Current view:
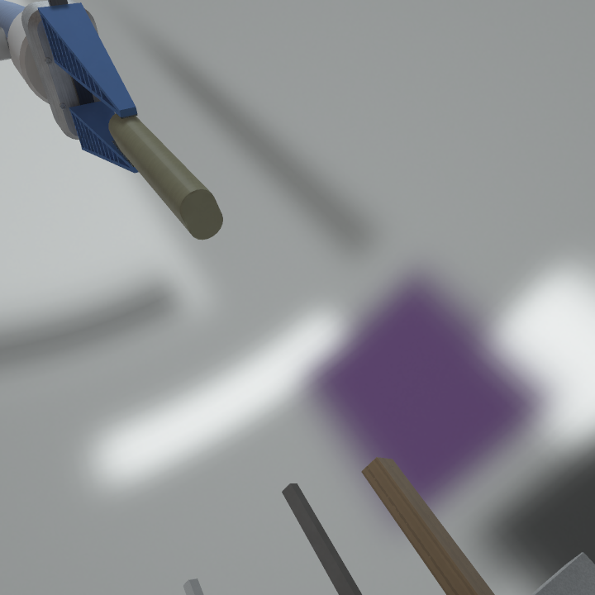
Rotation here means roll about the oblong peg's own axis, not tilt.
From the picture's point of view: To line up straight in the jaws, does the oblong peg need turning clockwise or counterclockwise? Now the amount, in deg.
clockwise, 16 degrees
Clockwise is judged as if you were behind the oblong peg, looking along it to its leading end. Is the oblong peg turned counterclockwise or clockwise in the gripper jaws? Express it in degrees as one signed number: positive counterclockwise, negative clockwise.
-16
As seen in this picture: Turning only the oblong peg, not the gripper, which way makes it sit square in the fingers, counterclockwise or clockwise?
clockwise
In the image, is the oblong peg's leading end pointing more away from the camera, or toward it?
toward
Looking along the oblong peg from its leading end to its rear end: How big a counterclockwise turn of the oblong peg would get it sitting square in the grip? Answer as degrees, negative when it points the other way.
-16
